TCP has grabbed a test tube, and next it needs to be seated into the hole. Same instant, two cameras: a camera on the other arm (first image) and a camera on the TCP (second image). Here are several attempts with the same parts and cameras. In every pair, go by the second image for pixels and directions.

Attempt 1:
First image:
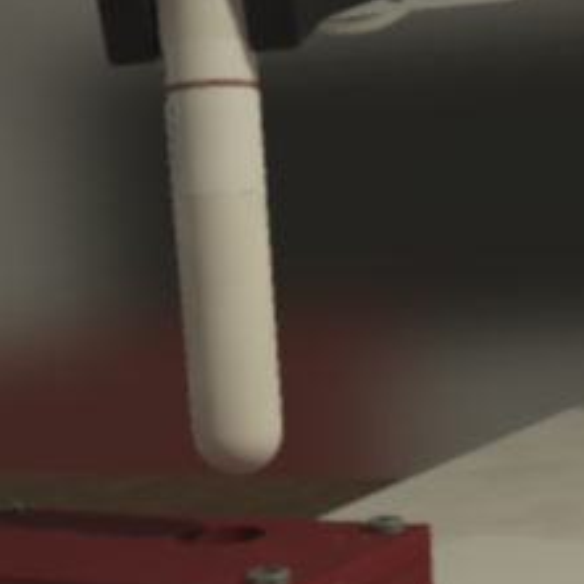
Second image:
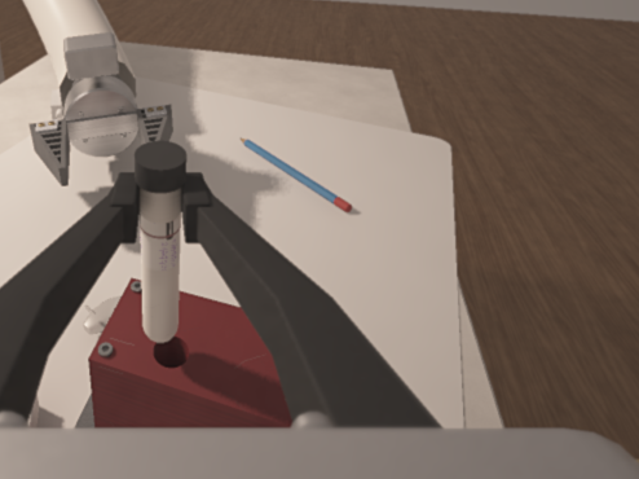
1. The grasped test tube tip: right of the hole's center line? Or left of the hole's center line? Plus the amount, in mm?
left, 4.4 mm
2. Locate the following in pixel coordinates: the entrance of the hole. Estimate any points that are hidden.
(171, 351)

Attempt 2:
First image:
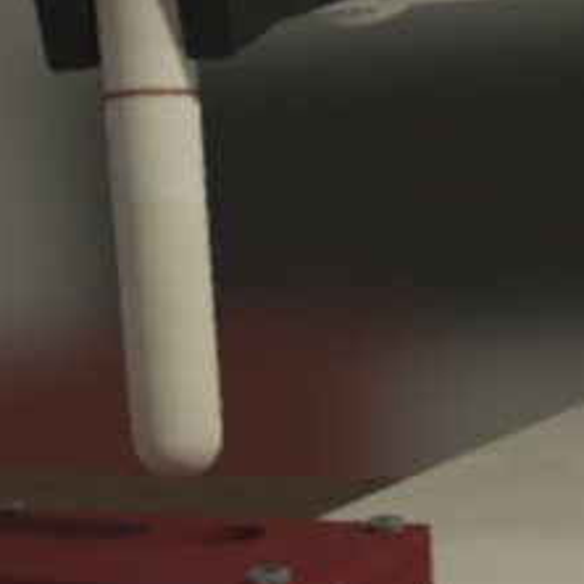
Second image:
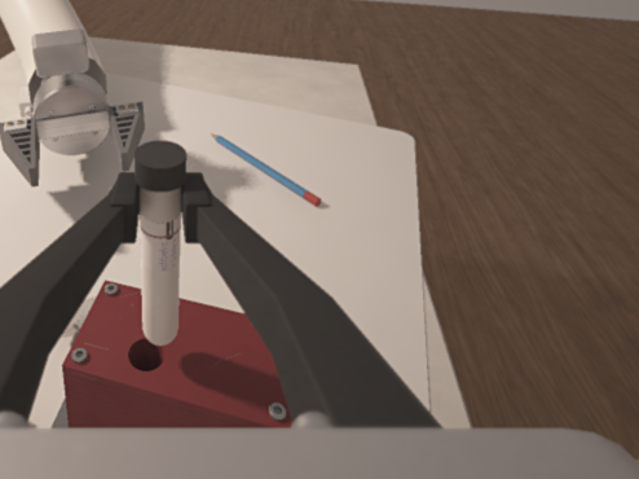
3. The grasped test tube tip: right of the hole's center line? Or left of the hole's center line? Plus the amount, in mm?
right, 5.7 mm
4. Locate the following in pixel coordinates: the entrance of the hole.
(146, 354)

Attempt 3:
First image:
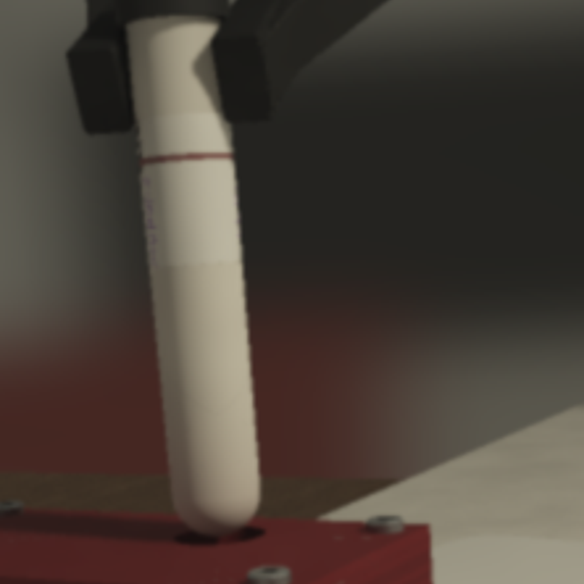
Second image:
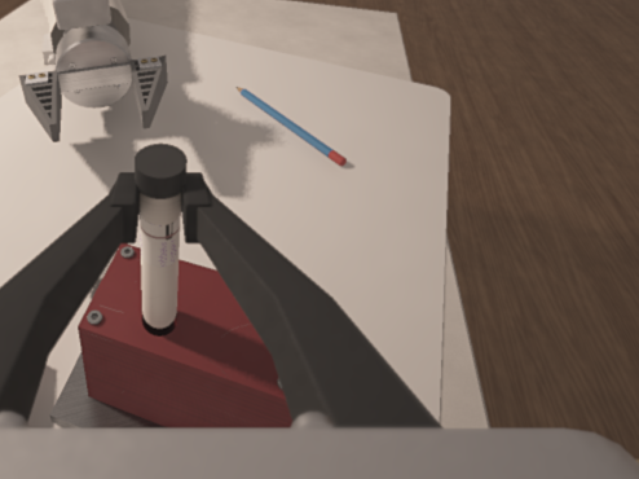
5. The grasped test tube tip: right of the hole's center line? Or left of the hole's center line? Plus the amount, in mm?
0.0 mm
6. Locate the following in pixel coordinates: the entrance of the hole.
(159, 319)

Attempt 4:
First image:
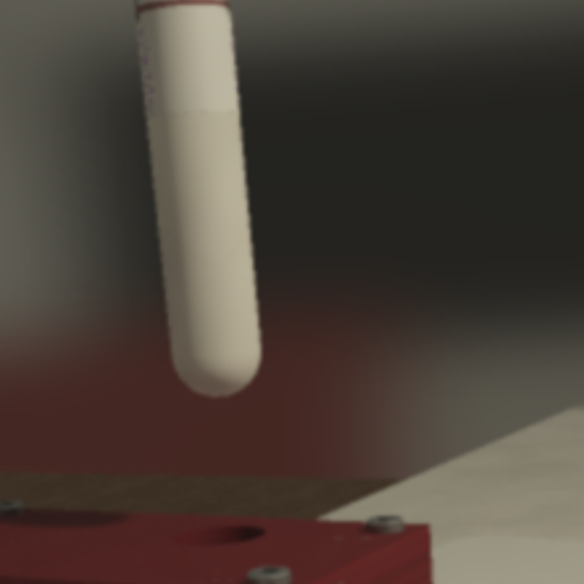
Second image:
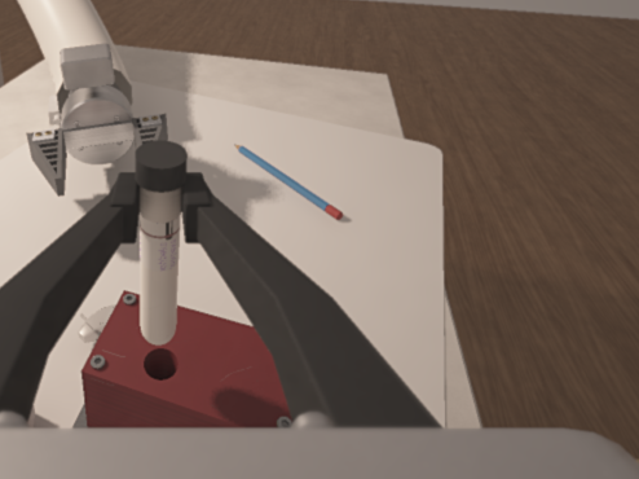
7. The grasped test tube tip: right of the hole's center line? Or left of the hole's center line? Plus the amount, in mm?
left, 1.1 mm
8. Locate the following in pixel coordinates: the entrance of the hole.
(160, 363)
